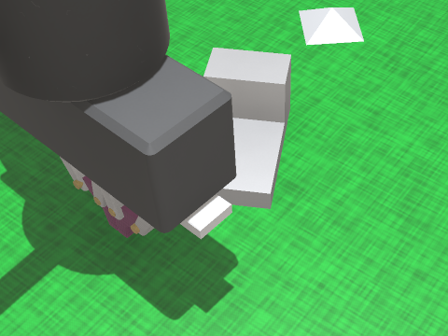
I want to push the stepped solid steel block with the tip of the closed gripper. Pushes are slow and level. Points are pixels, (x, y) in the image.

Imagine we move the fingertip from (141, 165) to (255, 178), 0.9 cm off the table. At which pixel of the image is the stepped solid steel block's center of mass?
(244, 118)

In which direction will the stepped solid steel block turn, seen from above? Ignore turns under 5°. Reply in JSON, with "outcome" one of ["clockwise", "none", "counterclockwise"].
{"outcome": "counterclockwise"}
